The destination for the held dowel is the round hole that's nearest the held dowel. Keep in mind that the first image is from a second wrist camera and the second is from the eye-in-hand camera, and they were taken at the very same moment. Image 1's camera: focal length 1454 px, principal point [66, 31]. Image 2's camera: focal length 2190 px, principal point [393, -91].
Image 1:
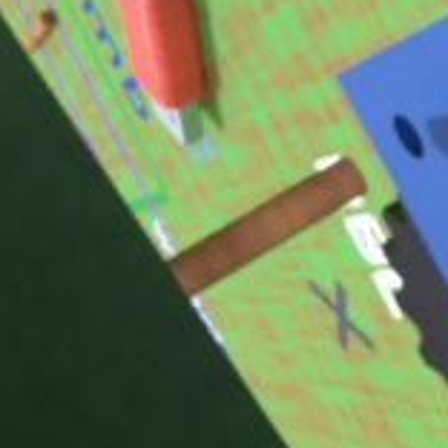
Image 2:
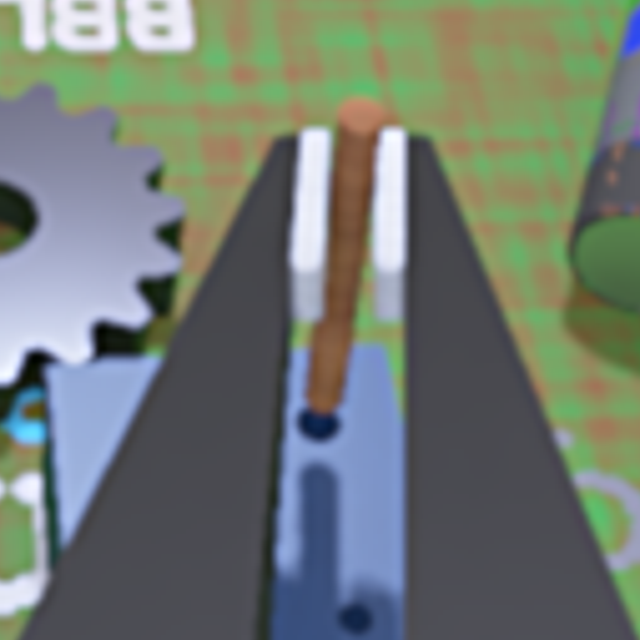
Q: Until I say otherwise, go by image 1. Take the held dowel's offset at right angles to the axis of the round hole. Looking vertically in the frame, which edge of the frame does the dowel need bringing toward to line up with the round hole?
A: The top edge
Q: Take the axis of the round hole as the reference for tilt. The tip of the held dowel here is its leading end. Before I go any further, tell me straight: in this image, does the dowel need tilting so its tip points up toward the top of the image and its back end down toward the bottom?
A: No
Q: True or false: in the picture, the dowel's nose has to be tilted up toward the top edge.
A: False
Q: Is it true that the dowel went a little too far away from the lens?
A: No
